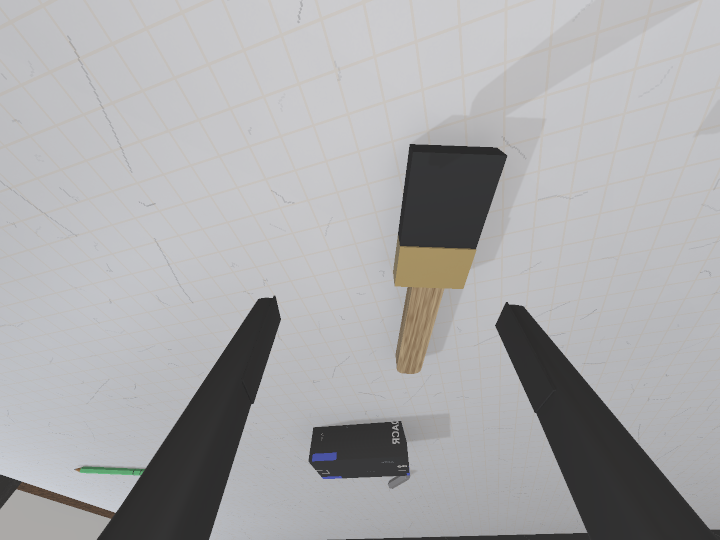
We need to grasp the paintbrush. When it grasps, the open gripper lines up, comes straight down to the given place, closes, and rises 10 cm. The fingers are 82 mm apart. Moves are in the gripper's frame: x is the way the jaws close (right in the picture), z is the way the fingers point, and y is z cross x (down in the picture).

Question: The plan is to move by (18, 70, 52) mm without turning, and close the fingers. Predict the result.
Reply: It's held firmly, and lifts cleanly.

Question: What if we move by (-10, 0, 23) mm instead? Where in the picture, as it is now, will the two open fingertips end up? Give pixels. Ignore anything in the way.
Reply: (268, 269) and (457, 274)

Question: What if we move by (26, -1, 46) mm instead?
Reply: (353, 240) and (518, 245)

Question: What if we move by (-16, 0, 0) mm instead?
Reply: (236, 306) and (457, 312)

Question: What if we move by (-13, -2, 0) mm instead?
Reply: (243, 302) and (467, 308)
